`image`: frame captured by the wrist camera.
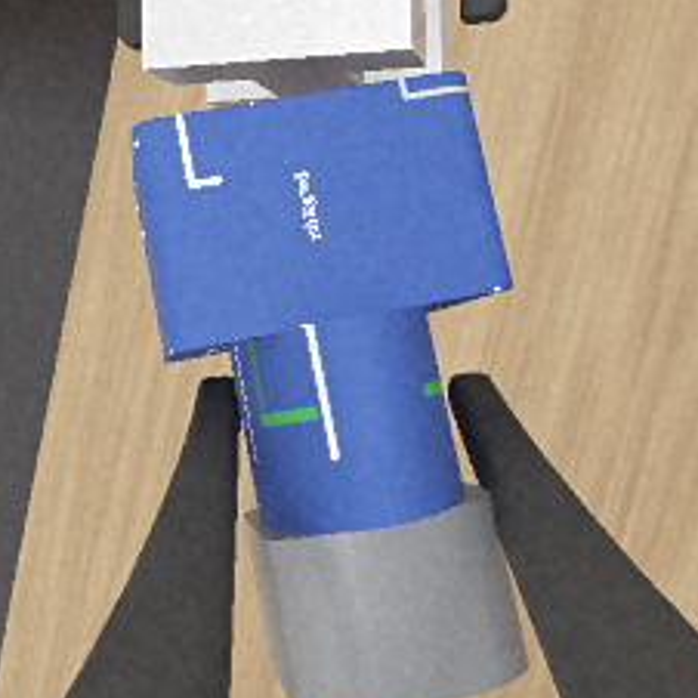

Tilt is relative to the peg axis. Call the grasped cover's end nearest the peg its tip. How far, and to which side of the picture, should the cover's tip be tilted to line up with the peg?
10.4° to the right
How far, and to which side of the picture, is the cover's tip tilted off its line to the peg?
10.4° to the left
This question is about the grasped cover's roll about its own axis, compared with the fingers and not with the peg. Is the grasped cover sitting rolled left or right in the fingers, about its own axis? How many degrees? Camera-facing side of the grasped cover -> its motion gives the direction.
right, 5.9°
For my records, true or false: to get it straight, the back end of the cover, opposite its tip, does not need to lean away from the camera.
False
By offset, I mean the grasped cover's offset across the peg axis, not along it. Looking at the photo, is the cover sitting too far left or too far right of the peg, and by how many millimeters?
Too far left, 2.7 mm
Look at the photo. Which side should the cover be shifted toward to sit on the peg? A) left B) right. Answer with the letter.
B
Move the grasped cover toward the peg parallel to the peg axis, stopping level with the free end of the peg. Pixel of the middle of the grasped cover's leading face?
(282, 85)
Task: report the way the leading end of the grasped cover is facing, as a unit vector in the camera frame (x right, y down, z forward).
[-0.19, -0.97, 0.17]
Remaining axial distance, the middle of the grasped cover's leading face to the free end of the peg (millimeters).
4.9 mm
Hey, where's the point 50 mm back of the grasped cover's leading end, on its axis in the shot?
(384, 641)
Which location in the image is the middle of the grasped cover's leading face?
(283, 132)
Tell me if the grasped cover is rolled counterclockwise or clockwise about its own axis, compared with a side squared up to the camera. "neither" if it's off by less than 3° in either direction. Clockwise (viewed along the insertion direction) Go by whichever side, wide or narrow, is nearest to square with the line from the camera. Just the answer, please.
clockwise
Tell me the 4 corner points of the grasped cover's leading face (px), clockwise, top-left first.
(130, 121), (470, 66), (397, 140), (133, 185)
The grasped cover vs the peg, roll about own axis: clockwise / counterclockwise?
clockwise
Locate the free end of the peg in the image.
(309, 85)
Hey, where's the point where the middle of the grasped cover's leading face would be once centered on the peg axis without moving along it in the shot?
(309, 132)
